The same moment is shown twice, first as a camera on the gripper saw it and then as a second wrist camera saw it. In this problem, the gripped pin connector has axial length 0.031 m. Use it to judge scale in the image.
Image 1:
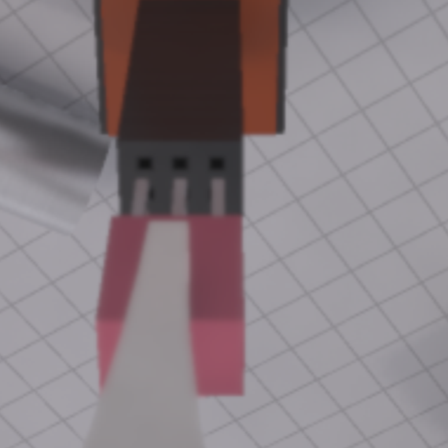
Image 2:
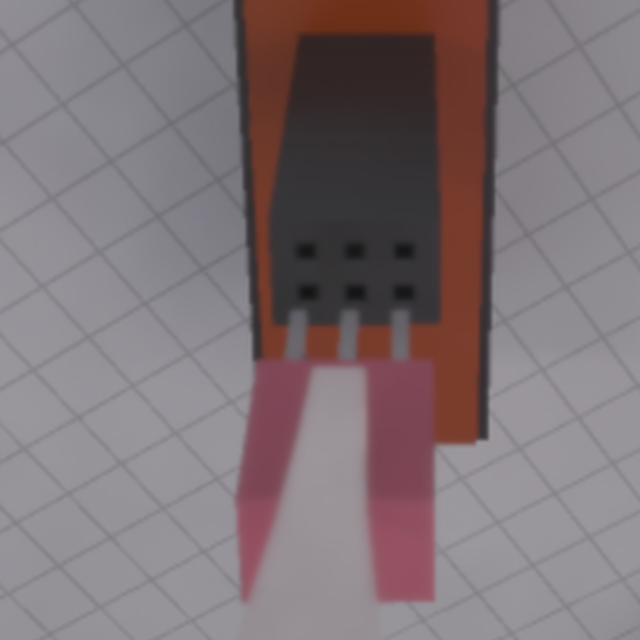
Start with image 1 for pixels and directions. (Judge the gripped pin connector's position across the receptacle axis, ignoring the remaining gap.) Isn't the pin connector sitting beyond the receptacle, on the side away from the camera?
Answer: No
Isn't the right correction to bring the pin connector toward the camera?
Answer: No
